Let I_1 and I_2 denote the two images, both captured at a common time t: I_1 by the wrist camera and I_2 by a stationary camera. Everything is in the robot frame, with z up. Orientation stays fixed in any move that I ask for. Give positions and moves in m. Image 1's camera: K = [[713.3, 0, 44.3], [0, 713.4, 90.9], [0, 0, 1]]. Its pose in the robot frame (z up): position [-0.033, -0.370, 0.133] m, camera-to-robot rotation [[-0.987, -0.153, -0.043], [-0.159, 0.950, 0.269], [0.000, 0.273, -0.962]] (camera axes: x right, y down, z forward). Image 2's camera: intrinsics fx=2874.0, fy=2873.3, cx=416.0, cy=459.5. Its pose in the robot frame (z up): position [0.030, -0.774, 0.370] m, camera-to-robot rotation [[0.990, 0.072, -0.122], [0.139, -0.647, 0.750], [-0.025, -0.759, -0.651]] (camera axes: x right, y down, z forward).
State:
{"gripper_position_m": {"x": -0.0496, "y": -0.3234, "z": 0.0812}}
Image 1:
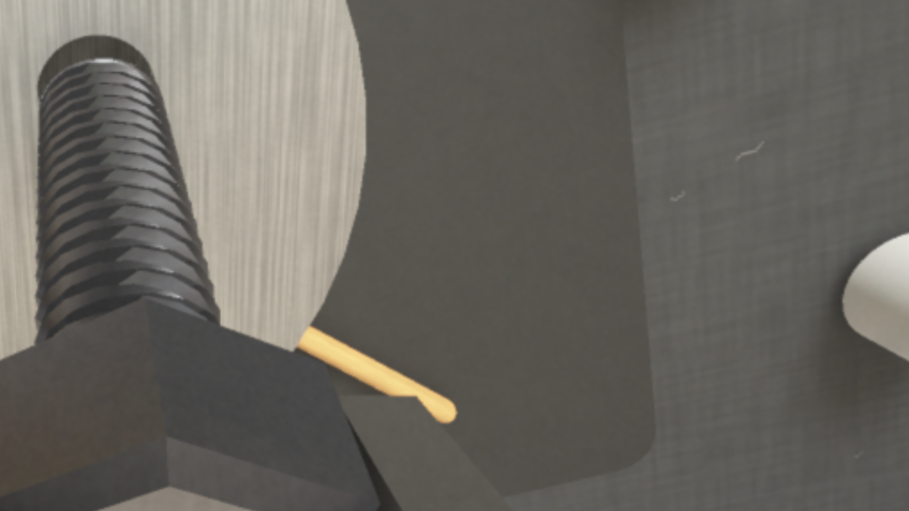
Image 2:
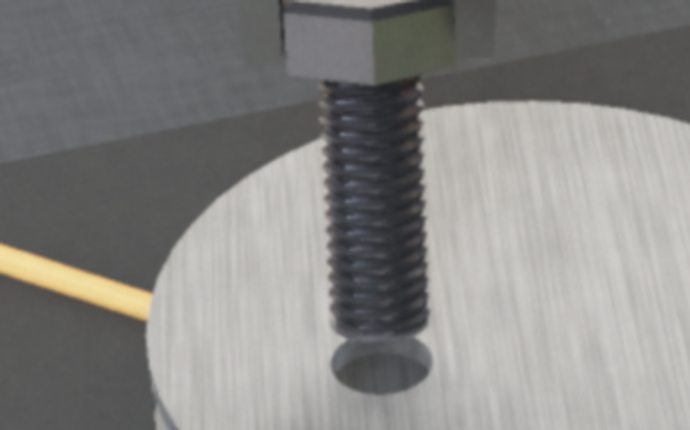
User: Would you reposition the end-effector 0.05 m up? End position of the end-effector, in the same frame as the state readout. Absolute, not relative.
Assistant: {"x": -0.0496, "y": -0.3234, "z": 0.1312}
